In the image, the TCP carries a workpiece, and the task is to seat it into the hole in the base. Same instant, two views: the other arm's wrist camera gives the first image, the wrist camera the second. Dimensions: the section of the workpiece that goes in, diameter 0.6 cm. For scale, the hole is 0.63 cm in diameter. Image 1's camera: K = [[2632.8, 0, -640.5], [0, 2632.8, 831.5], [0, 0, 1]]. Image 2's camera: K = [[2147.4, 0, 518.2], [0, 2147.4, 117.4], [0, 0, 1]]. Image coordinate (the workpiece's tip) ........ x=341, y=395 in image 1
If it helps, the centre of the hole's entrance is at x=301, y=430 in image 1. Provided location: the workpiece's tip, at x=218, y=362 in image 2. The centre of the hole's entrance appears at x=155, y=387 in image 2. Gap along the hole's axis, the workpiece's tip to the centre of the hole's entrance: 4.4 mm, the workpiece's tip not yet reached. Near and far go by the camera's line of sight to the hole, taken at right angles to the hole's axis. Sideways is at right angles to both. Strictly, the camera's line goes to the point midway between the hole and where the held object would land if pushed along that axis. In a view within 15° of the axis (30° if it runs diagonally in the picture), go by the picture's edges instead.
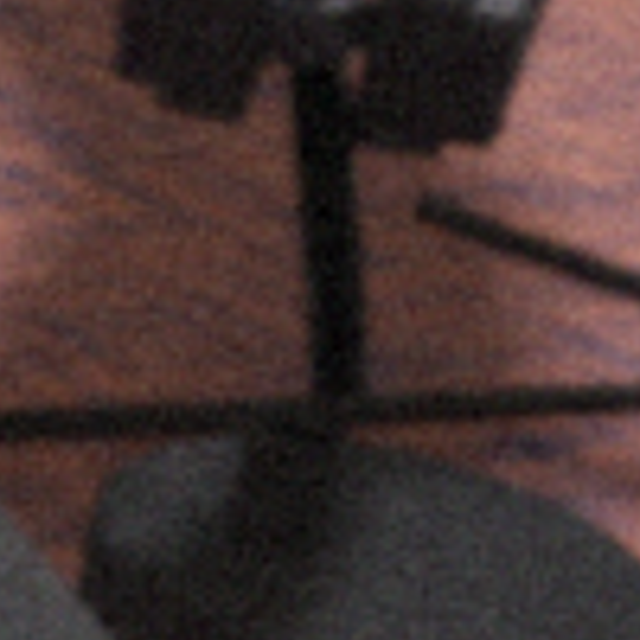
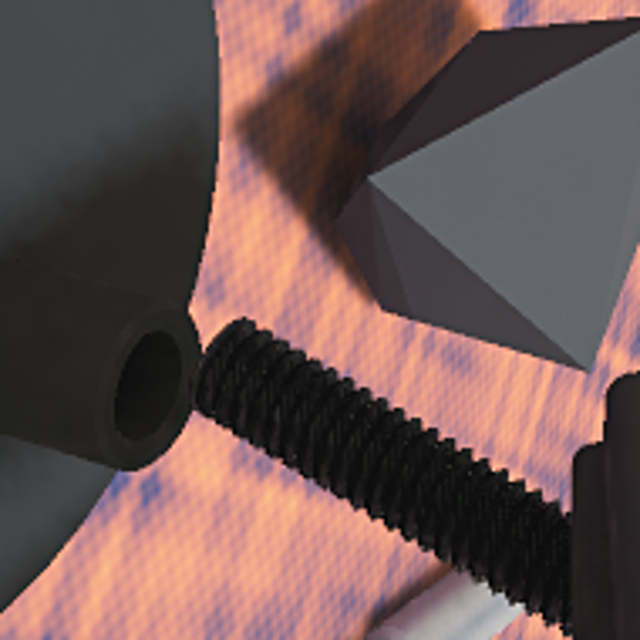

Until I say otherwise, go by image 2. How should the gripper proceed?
Tilt the workpiece's tail end 14.2° up in the image and 10.4° towards the camera, pivoting on its tip. Shift the workpiece 0.23 cm down in the image and 0.16 cm away from the camera. Then slide it straight in.
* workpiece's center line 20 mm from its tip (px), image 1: x=327, y=189
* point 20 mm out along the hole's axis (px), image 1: x=354, y=232
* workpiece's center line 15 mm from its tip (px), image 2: x=448, y=500
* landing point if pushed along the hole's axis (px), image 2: x=152, y=344
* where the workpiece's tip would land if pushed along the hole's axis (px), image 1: x=330, y=437
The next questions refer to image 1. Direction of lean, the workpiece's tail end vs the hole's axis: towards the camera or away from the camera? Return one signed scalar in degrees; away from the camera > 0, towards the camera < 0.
1.5
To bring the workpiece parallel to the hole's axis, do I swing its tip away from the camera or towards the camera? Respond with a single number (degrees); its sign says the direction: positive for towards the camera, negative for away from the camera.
-1.5
